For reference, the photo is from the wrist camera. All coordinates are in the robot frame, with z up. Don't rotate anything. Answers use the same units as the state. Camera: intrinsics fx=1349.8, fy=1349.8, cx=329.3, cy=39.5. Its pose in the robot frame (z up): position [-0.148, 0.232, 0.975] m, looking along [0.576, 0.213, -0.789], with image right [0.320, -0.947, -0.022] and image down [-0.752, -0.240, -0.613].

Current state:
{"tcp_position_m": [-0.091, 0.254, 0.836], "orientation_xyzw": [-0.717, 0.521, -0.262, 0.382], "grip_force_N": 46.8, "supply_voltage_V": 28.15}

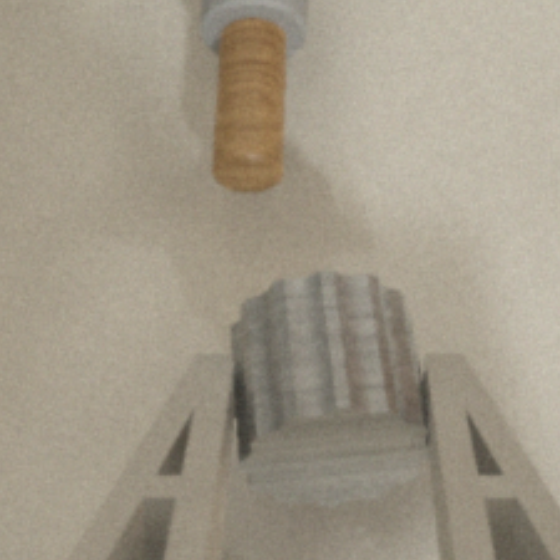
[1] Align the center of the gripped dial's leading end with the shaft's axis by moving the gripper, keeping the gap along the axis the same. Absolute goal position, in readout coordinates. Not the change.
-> [-0.094, 0.263, 0.832]

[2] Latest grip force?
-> 46.8 N
